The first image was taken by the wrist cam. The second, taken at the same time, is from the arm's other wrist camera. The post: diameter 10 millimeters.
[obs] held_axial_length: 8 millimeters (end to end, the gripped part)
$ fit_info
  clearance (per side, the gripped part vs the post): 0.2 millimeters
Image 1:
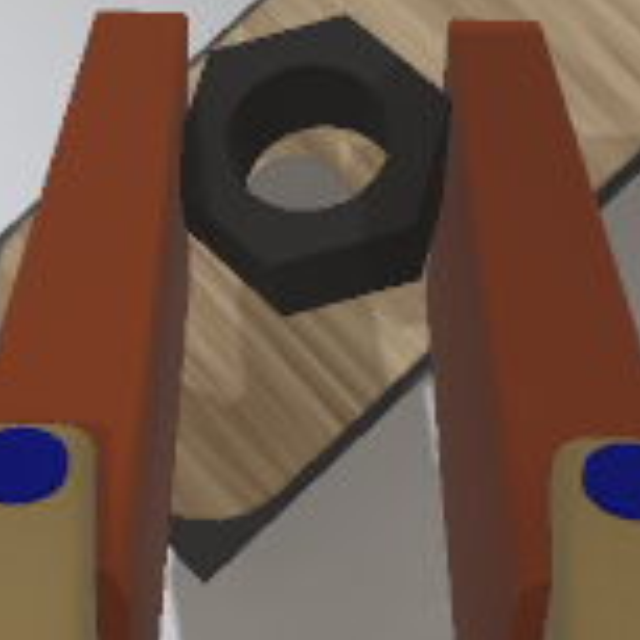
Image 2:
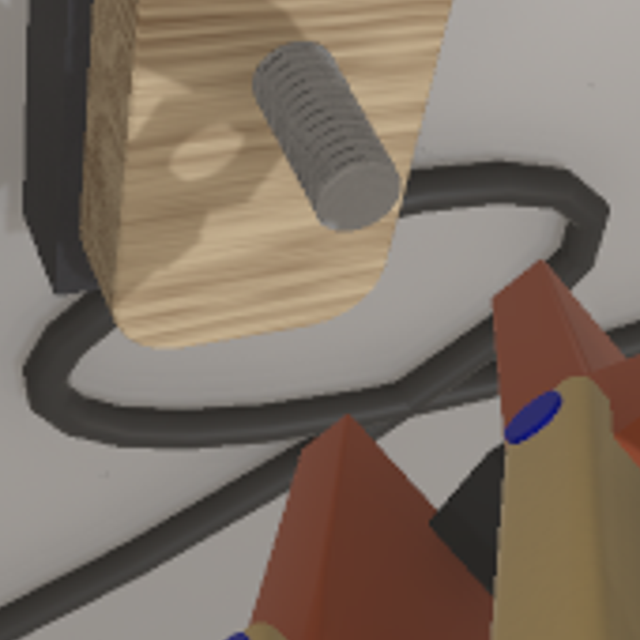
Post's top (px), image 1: x=296, y=209
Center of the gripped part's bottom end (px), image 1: x=321, y=195
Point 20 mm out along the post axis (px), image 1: x=307, y=185
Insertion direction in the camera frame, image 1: [-0.03, 0.09, 1.00]
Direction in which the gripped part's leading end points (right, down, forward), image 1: [0.12, 0.43, 0.89]
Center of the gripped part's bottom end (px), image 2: x=498, y=472
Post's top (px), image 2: x=360, y=199
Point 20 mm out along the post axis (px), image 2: x=435, y=338
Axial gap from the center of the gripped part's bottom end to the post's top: 38.2 mm
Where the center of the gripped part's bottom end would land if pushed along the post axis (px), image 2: x=345, y=189
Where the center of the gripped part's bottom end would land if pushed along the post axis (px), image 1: x=297, y=239
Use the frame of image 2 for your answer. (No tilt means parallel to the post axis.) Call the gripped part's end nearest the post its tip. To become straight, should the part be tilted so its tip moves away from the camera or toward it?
It should be tilted so its tip moves away from the camera.
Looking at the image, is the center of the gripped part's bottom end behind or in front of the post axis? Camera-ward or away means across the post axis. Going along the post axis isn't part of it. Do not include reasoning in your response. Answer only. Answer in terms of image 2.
In front
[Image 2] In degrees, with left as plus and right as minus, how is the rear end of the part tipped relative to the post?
-14.1°
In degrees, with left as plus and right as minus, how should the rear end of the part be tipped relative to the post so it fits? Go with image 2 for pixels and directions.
+14.1°
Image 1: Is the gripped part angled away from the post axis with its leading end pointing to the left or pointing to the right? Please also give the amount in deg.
Right, 8.6°
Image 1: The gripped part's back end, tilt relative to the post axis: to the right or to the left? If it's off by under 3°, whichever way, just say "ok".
Left
